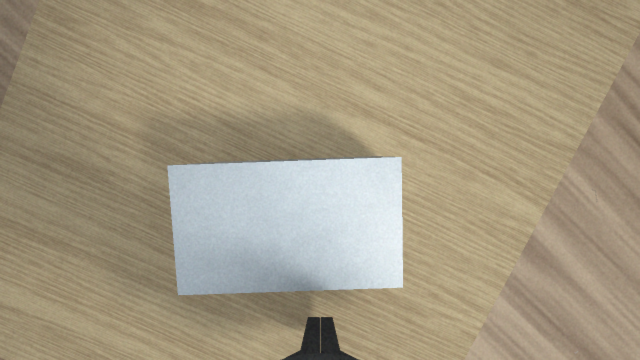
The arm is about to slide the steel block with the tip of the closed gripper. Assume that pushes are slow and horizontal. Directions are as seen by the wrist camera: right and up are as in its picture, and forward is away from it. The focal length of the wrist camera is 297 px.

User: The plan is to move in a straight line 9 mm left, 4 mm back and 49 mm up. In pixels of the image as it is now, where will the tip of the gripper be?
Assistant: (300, 236)

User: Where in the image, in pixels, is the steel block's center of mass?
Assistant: (292, 215)

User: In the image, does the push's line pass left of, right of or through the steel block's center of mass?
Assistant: Through it

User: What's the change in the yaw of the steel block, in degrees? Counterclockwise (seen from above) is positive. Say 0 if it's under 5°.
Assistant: 0

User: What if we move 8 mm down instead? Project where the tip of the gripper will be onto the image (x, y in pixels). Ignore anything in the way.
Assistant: (320, 354)

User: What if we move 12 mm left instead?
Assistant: (294, 338)
